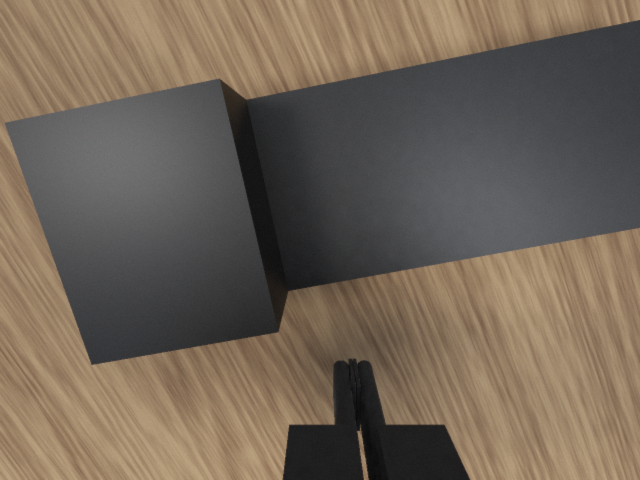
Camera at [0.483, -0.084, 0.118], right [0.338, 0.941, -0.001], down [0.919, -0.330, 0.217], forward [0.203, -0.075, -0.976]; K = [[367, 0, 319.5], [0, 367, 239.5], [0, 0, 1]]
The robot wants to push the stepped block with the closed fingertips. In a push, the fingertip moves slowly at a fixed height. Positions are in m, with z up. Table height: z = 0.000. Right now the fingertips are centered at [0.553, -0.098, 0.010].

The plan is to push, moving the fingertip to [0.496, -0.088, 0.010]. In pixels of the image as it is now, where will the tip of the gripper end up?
[321, 208]

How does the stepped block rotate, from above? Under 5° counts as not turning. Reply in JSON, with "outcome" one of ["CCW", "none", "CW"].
{"outcome": "none"}

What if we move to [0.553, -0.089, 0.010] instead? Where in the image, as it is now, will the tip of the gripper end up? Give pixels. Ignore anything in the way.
[378, 370]

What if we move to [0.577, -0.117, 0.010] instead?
[321, 454]

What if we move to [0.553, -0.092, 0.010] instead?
[370, 373]
